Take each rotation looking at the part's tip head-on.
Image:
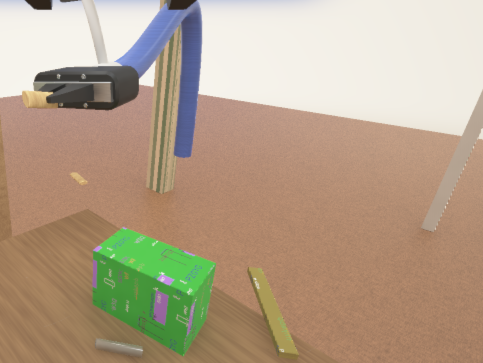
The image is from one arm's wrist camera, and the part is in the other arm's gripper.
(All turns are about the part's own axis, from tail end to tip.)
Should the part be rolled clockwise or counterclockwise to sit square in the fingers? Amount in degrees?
clockwise, 21°
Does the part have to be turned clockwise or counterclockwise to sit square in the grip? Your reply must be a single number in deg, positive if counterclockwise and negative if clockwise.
-21
